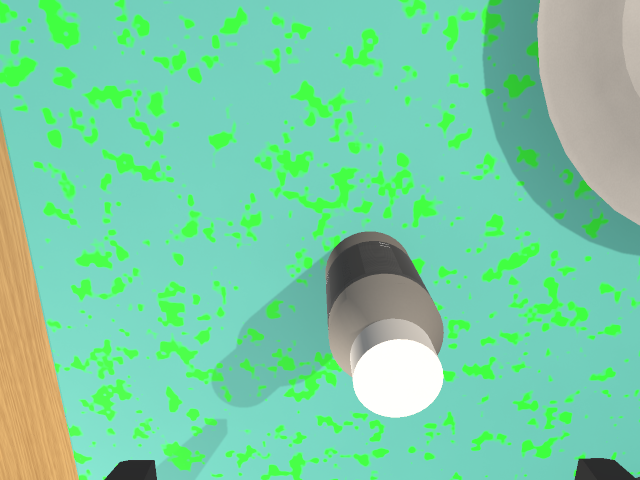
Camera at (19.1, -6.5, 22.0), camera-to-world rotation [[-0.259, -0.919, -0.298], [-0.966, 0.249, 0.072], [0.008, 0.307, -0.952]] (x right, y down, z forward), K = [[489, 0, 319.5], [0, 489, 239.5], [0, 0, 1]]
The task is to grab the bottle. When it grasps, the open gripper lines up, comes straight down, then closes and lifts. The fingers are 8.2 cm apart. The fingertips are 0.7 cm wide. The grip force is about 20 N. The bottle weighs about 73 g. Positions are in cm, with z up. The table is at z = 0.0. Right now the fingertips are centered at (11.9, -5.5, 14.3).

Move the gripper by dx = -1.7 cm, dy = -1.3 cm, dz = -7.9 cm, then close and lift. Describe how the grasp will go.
It's held firmly, and lifts cleanly.

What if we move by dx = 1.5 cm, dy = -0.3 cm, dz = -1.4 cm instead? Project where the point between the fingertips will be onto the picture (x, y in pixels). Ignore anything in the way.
(357, 361)

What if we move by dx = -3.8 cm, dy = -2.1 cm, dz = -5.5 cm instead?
(440, 419)
